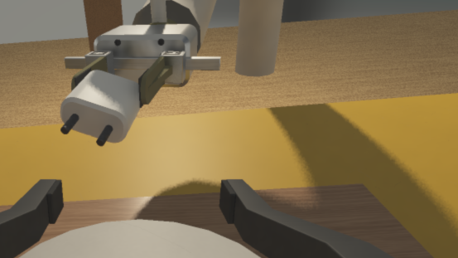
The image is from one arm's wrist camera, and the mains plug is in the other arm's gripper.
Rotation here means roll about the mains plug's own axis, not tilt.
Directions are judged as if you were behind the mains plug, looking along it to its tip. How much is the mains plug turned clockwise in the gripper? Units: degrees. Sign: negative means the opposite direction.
-18
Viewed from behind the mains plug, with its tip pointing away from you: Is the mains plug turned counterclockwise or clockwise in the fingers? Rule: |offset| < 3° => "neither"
counterclockwise
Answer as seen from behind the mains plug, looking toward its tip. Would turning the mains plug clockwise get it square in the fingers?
yes
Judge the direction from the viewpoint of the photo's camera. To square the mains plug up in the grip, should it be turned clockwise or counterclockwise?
counterclockwise
